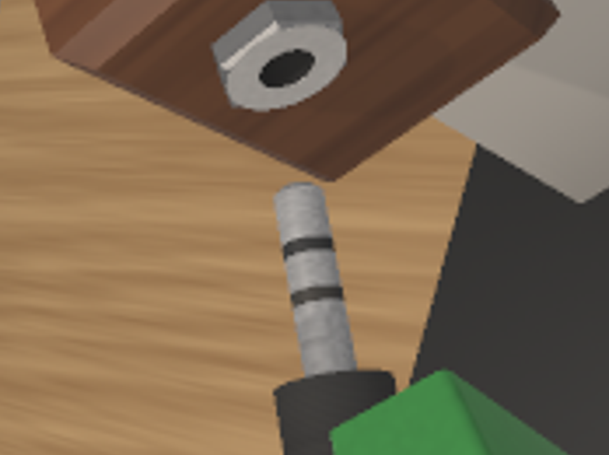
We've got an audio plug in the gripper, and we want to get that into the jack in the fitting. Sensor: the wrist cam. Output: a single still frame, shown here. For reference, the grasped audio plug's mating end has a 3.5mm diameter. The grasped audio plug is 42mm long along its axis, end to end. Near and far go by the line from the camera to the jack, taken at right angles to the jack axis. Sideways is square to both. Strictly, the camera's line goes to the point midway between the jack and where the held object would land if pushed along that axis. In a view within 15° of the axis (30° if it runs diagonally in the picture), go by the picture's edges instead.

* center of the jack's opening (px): (286, 68)
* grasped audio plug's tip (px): (297, 188)
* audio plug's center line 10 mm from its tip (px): (322, 325)
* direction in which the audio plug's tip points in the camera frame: [-0.09, -0.92, 0.38]
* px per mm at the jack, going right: 14.4
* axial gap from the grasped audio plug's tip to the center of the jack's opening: 7.1 mm
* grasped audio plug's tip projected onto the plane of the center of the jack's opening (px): (263, 110)
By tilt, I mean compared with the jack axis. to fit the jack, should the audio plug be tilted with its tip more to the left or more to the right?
left
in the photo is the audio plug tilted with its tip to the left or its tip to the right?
right
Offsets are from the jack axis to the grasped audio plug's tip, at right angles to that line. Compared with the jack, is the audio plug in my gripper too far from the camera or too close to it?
It's too far from the camera.
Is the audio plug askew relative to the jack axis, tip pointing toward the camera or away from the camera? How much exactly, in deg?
toward, 8.5°
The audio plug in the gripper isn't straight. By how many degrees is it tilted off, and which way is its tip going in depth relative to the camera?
8.5°, tip toward the camera
